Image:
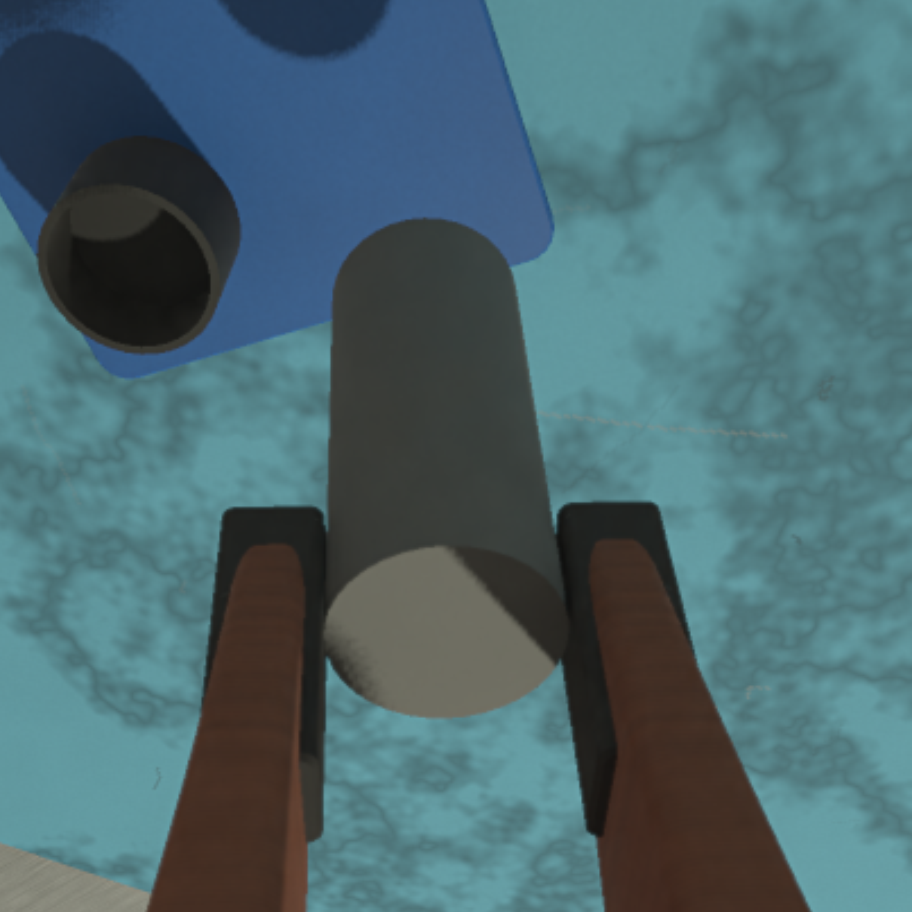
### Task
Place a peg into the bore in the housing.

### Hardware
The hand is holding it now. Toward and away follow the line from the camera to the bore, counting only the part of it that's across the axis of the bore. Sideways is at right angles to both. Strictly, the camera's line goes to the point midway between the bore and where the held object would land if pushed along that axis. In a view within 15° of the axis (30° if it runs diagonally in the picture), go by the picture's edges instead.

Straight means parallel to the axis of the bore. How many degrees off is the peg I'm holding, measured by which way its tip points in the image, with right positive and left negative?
-7°
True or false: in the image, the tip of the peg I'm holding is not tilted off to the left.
False
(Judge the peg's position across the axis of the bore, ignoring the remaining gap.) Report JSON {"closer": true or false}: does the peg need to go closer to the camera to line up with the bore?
{"closer": false}
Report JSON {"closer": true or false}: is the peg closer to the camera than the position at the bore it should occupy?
{"closer": true}
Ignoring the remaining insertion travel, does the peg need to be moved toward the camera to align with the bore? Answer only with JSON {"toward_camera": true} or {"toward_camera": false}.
{"toward_camera": false}
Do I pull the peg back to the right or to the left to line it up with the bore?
left
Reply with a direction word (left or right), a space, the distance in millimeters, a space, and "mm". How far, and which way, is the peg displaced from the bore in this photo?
right 35.7 mm
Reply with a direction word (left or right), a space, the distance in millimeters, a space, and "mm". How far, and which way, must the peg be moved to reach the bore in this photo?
left 35.7 mm
